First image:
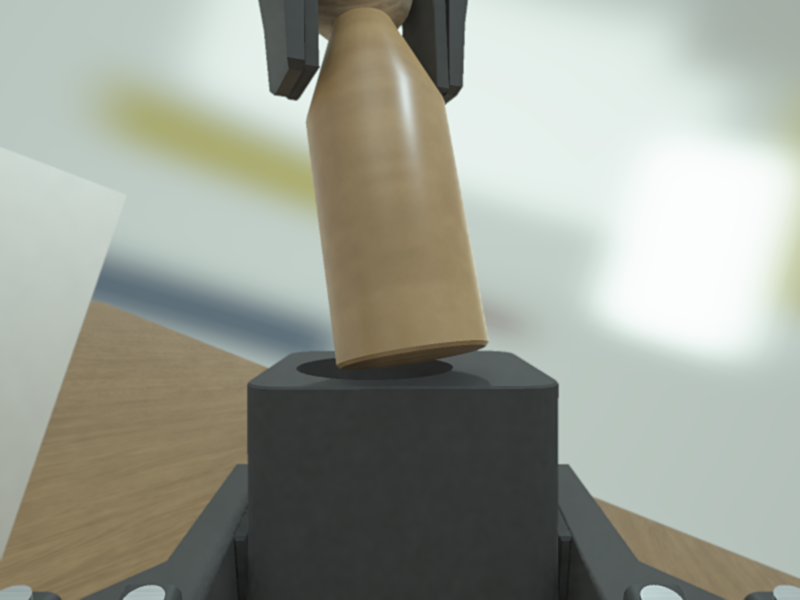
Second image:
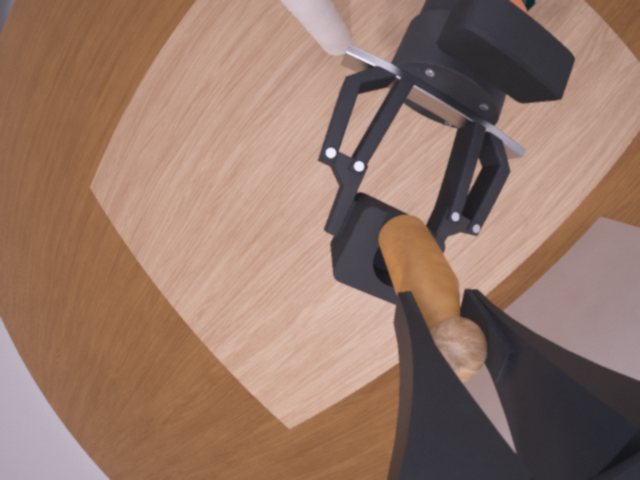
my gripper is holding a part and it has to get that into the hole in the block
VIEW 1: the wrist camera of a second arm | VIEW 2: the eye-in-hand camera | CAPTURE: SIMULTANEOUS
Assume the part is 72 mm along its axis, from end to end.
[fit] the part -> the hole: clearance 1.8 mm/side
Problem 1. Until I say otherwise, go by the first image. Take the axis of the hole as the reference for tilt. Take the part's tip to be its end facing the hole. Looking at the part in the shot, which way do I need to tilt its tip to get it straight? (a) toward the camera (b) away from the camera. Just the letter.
b

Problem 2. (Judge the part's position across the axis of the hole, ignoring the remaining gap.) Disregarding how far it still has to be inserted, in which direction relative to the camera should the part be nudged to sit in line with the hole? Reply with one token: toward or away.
away

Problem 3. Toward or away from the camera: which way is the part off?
Toward the camera

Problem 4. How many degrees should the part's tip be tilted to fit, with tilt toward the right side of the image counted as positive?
-8°

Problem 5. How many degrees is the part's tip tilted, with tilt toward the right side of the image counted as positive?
8°

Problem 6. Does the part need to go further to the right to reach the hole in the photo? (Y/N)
N

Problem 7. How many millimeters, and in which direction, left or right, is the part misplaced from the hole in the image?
5.8 mm, right

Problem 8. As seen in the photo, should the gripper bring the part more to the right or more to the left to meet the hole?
It should bring it more to the left.
